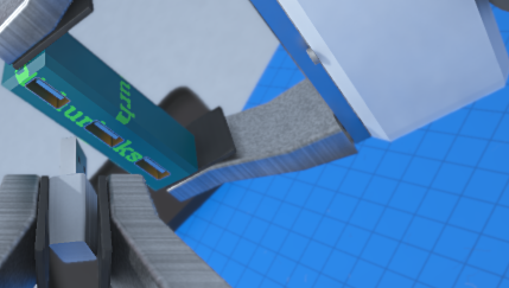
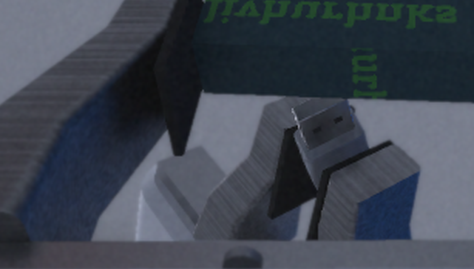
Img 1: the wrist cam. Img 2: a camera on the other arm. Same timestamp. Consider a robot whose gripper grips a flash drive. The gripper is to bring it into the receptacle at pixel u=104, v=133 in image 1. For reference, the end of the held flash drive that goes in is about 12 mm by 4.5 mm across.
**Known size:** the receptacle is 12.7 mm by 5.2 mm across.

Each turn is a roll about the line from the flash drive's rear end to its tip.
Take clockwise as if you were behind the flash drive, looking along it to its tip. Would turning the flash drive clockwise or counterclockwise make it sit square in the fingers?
clockwise
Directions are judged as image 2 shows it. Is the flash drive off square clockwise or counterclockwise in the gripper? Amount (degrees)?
clockwise, 16°
